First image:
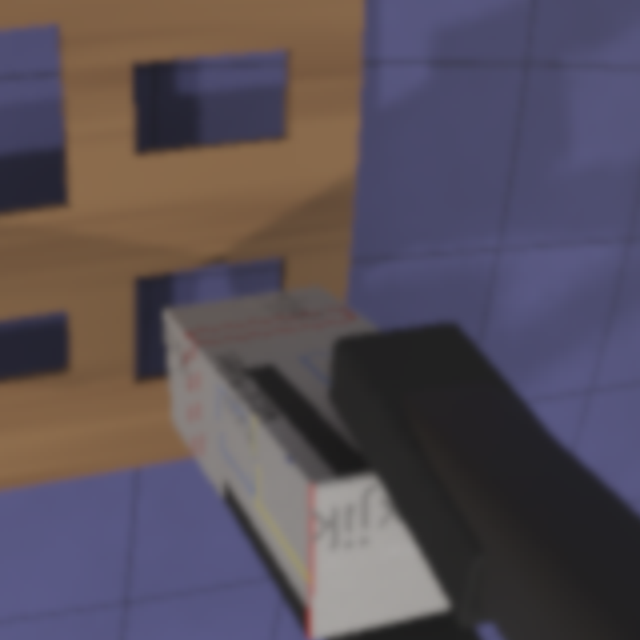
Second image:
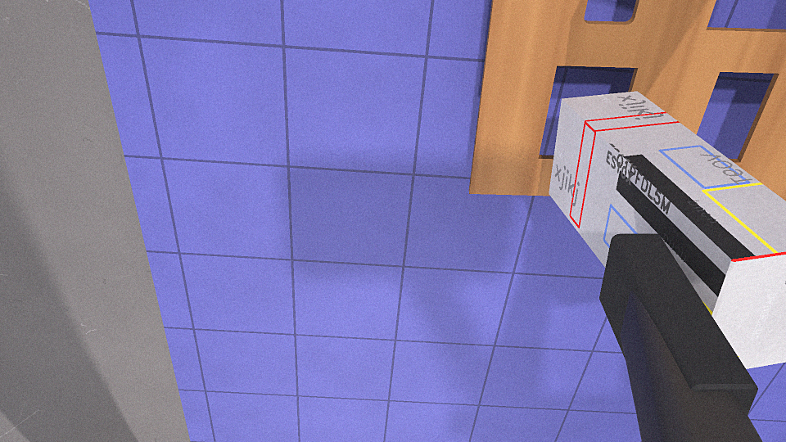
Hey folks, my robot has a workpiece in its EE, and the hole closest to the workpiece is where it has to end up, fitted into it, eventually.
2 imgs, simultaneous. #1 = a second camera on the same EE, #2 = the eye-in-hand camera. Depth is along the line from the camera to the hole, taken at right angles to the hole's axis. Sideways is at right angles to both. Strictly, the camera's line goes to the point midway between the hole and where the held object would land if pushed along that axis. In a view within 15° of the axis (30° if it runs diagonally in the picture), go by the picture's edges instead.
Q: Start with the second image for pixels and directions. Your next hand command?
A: Tilt the workpiece's rear end 12.0° to the left, pivoting on its tip. Roll it 2.4° clockwise, as seen from its rear end. Shift the workpiece 2 mm to the right and 1 mm nearer to the camera. Then push it straight in.

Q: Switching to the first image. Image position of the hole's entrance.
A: (210, 320)

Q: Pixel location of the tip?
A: (245, 353)

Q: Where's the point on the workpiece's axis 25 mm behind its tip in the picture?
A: (295, 405)

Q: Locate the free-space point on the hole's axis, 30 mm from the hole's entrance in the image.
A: (276, 407)

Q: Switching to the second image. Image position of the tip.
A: (590, 143)

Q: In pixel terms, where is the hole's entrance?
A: (585, 115)

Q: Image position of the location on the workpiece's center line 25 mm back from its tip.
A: (637, 190)

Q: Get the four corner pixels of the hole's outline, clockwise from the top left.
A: (556, 65), (638, 67), (611, 160), (538, 158)

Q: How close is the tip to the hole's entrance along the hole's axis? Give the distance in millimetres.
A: 12 mm

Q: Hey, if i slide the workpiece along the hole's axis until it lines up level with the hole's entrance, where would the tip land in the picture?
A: (580, 122)

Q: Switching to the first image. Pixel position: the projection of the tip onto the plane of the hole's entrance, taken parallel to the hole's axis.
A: (221, 323)
